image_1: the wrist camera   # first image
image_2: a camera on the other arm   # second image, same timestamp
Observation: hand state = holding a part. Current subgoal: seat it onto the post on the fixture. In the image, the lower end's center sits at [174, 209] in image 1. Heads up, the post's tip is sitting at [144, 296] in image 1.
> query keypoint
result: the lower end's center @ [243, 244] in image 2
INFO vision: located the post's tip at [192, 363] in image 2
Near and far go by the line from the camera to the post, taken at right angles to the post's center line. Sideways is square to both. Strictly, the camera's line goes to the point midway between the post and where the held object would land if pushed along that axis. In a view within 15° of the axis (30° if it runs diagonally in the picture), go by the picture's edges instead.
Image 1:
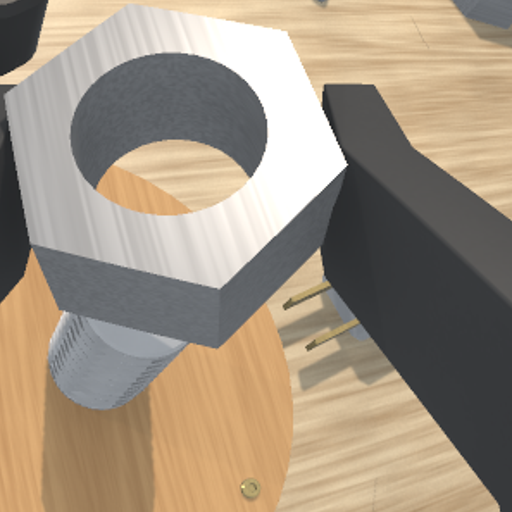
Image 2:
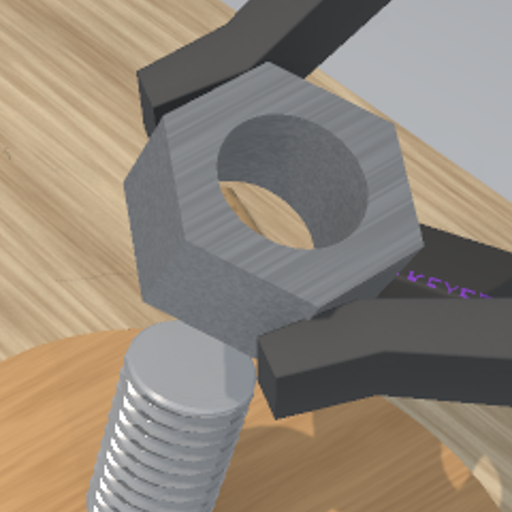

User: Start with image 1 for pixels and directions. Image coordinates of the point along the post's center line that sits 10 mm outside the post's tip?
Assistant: [158, 274]
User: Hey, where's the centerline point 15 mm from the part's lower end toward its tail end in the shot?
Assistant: [170, 152]
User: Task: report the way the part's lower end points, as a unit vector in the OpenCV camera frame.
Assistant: [0.00, 0.55, 0.83]
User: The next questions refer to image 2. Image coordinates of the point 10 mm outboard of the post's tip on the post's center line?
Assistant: [204, 323]
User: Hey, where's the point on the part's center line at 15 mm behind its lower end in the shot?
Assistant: [279, 198]
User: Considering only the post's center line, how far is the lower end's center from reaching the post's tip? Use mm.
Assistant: 32.4 mm
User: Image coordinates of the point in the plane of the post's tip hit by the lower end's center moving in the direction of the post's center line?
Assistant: [201, 379]
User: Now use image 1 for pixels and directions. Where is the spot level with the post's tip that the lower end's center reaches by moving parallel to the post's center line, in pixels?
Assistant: [123, 291]
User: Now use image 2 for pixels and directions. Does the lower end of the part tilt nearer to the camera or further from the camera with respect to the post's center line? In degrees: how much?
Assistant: Further, 15°
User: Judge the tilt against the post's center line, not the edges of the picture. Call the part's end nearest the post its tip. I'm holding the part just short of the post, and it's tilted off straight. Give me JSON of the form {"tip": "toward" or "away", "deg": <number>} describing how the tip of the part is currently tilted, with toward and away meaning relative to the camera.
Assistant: {"tip": "away", "deg": 15}
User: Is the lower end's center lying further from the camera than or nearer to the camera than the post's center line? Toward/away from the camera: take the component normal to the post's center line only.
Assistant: Nearer
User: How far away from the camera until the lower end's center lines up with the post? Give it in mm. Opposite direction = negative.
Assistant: 3.2
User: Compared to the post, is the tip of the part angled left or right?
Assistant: Left.
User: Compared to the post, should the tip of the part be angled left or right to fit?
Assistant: Right.
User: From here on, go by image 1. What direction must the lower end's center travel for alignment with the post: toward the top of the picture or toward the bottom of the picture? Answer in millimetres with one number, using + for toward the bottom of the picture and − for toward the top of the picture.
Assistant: 0.4
